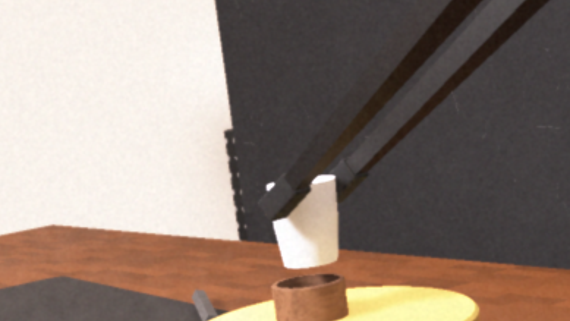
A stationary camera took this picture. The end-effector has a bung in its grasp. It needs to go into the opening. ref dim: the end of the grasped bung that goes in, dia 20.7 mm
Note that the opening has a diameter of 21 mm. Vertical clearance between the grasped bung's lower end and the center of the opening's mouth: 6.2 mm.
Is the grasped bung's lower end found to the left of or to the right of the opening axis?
right
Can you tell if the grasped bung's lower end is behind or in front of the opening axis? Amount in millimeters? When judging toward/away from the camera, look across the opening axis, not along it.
Hard to tell from this view: probably between 2.0 mm in front and 9.0 mm behind. A closer look or another angle would help.
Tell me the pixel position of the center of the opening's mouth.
(307, 281)
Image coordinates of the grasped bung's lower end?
(311, 262)
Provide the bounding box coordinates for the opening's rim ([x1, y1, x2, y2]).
[276, 273, 339, 288]
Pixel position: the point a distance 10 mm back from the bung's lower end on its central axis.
(307, 232)
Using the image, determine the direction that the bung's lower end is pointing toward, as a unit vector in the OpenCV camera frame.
[0.14, 0.97, 0.22]
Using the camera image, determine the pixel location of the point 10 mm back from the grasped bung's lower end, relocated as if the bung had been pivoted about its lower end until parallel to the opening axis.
(307, 232)
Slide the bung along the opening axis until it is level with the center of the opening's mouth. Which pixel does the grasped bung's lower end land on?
(313, 280)
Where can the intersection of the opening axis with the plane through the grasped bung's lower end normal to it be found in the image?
(305, 262)
